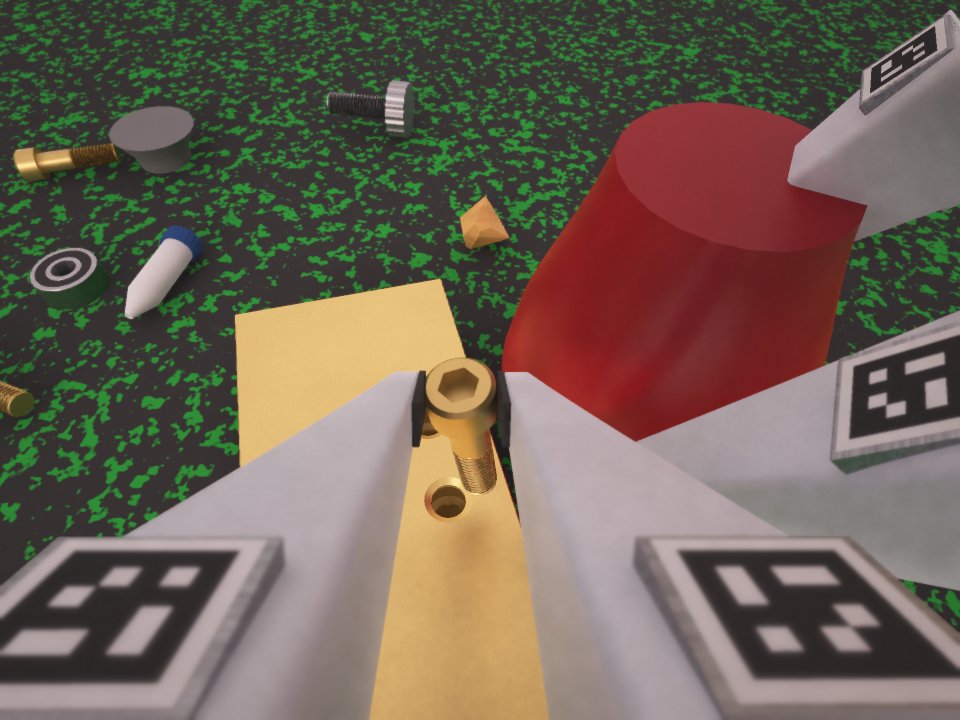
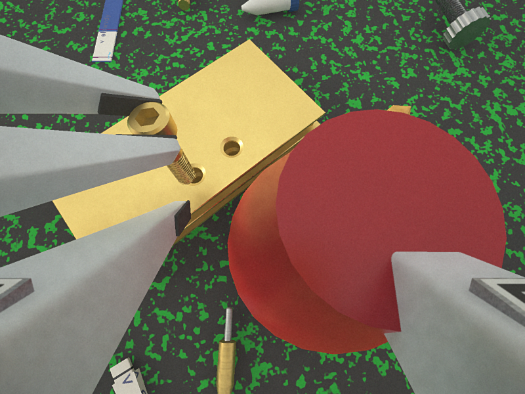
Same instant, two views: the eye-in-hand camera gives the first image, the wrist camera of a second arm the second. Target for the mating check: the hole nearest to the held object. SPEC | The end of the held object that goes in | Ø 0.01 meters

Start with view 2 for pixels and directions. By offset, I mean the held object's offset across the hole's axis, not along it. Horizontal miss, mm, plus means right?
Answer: 1.6 mm
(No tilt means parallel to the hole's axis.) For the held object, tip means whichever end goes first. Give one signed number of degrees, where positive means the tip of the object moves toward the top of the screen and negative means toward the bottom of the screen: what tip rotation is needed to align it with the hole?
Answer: 6.3
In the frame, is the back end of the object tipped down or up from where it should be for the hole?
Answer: up
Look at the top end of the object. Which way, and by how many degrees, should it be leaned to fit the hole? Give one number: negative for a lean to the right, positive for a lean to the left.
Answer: -3.2°
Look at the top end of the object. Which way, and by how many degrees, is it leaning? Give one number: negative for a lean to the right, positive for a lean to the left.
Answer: +3.2°
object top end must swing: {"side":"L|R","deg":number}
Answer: {"side":"R","deg":3.2}
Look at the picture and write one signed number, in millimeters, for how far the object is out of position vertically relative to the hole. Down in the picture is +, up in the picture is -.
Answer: +8.8 mm
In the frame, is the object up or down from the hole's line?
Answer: It's down from the line in the frame.
